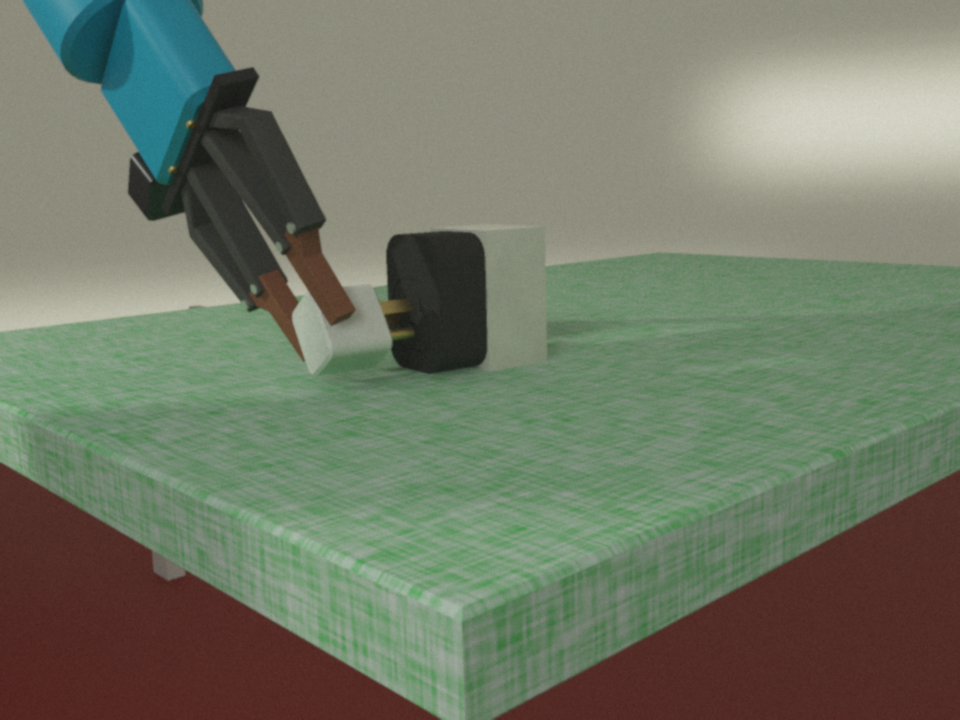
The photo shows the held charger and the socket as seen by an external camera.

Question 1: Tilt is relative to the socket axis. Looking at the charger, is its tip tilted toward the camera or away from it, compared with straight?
toward
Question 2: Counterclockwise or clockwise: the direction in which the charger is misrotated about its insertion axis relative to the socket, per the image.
counterclockwise
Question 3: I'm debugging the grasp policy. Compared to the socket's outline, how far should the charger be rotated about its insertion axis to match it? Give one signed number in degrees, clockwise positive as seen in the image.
34°
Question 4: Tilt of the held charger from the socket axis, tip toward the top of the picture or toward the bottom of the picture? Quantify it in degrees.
0 degrees
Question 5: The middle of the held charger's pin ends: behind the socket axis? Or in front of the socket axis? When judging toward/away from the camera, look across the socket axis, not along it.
in front
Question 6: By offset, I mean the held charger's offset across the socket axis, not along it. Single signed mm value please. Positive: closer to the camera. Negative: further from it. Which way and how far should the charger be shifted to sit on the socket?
-3.0
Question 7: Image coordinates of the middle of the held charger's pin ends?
(408, 321)
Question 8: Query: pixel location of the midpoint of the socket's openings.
(412, 314)
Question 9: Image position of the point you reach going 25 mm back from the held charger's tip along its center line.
(361, 327)
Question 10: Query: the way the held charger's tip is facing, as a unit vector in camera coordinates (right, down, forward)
[0.81, -0.13, 0.57]
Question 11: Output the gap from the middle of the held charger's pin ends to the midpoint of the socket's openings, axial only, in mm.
4.4
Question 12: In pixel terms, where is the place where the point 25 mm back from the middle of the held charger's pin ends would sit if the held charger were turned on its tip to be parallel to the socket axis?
(362, 327)
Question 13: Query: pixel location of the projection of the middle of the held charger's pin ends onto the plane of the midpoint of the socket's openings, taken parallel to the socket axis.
(416, 320)
